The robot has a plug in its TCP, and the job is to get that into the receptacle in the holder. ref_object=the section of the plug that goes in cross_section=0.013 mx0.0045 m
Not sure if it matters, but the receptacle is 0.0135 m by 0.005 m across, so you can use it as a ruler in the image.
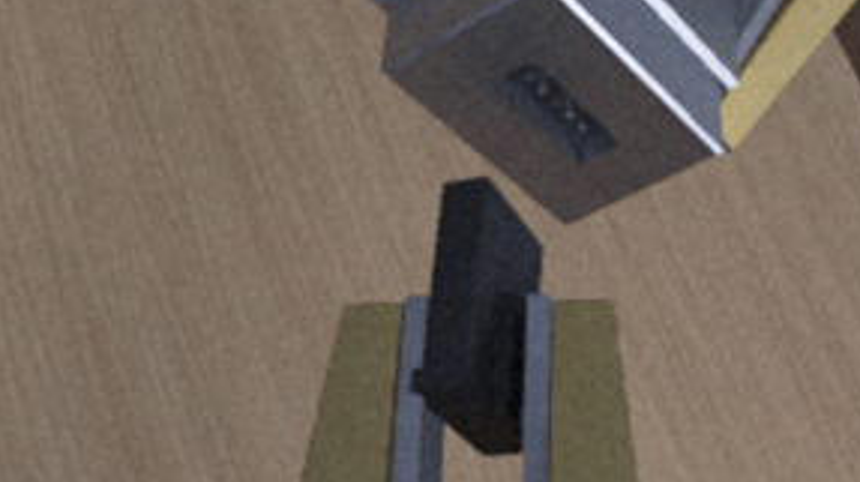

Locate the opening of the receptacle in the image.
[556, 114]
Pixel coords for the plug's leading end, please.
[494, 214]
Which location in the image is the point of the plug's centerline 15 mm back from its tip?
[480, 370]
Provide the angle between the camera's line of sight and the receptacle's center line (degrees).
46.4 degrees
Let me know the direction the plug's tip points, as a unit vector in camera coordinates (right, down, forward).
[0.00, -0.90, 0.44]
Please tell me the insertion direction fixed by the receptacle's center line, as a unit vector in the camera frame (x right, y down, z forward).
[-0.08, -0.81, 0.57]
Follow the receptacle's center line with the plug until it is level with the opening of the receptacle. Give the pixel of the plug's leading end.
[499, 140]
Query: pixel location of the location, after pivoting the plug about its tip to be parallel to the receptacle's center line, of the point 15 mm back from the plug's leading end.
[488, 355]
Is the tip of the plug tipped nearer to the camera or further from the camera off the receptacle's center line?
nearer
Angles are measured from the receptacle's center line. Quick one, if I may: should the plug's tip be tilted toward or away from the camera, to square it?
Away
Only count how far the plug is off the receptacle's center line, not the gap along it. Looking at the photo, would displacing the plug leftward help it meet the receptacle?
No
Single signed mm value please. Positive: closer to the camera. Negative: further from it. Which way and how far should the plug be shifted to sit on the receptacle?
3.7
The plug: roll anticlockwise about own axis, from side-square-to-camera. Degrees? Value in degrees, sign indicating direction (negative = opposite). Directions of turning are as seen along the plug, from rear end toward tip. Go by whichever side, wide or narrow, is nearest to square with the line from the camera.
+26.3
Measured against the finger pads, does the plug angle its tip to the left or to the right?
right
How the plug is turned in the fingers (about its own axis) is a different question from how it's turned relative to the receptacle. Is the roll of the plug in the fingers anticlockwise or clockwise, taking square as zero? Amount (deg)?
anticlockwise, 19.0 degrees
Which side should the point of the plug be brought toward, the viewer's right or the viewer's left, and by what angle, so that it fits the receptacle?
The viewer's left, 2.6°
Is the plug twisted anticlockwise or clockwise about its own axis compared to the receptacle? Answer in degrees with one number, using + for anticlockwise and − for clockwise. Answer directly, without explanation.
-16.8
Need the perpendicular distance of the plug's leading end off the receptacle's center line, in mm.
6.3 mm
